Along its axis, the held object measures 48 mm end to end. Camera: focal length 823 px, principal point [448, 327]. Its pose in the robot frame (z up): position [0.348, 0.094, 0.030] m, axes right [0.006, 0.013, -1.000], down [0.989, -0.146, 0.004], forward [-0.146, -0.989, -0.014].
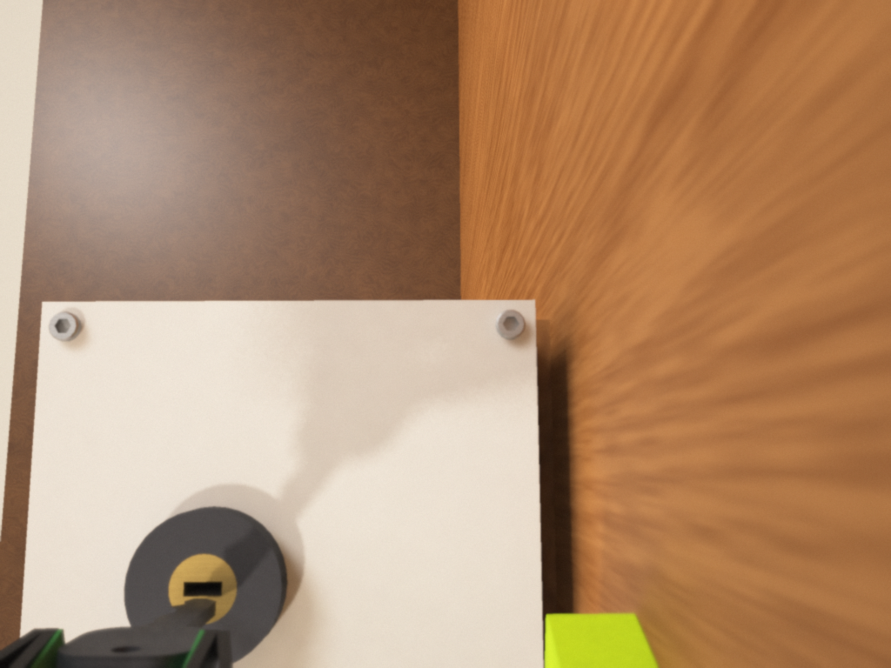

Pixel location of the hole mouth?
[202, 589]

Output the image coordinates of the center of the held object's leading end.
[199, 605]

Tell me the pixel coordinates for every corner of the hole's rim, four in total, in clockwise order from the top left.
[183, 581], [222, 581], [221, 596], [183, 596]

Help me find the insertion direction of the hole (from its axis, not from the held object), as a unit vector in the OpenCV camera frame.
[-0.01, 0.15, 0.99]

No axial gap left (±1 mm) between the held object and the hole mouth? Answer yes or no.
no

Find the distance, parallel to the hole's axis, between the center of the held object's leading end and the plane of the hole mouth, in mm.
3.1 mm

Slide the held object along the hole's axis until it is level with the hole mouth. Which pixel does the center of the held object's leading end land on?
[204, 602]

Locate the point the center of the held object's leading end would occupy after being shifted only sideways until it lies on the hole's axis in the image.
[198, 591]

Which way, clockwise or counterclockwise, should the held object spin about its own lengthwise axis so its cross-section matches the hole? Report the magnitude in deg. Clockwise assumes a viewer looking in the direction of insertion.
counterclockwise, 1 degree

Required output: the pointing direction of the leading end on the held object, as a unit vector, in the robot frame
[0.00, -1.00, 0.05]

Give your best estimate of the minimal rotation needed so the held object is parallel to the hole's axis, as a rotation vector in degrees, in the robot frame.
[3, 0, 0]

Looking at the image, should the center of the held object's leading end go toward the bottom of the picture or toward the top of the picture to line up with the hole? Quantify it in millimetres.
up, 2.5 mm

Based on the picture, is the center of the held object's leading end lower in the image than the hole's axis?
yes

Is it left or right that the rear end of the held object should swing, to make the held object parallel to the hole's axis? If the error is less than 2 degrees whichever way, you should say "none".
left

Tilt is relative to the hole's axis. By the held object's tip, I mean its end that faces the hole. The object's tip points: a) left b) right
a
